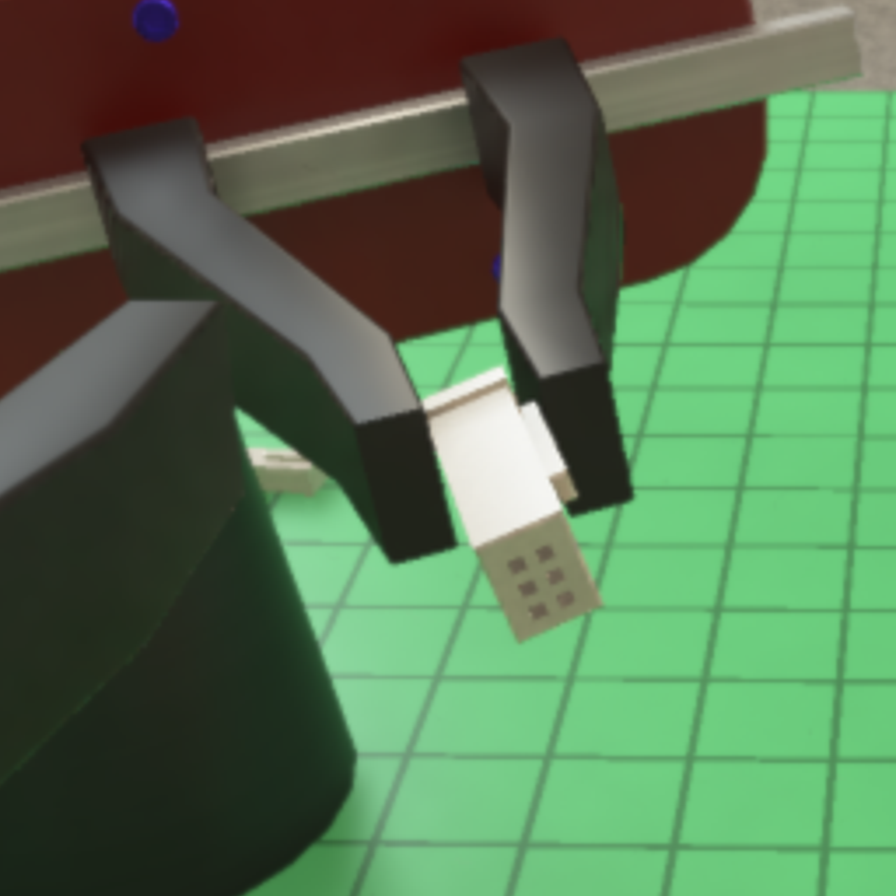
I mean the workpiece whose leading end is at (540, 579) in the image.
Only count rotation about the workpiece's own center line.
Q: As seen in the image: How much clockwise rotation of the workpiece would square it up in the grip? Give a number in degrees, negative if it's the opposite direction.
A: 10
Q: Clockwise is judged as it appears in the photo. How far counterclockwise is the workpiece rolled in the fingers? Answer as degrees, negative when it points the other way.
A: 10
